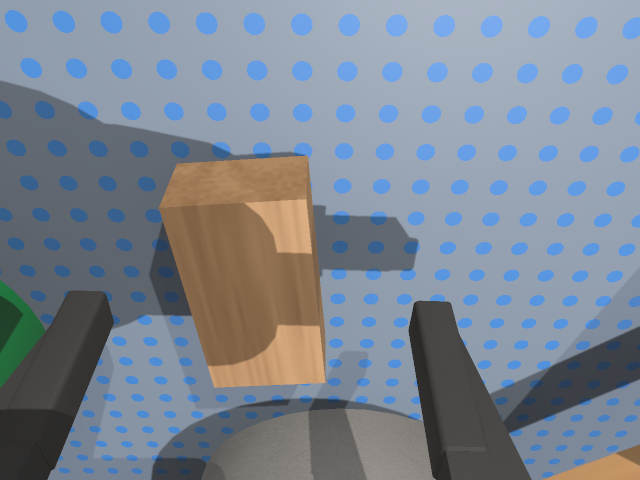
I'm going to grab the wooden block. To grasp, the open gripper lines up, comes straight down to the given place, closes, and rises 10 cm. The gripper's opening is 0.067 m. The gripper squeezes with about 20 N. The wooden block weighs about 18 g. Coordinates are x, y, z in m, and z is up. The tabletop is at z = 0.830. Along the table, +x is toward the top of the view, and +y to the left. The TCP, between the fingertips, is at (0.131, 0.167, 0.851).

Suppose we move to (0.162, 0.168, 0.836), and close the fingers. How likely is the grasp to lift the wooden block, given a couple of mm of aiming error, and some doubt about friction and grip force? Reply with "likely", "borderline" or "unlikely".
borderline

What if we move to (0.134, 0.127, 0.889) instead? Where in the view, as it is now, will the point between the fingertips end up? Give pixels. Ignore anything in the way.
(483, 466)

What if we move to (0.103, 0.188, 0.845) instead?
(191, 371)

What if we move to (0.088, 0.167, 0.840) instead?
(276, 390)

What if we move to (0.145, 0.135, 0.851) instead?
(414, 264)

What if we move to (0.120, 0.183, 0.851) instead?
(196, 345)

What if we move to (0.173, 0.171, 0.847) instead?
(226, 131)
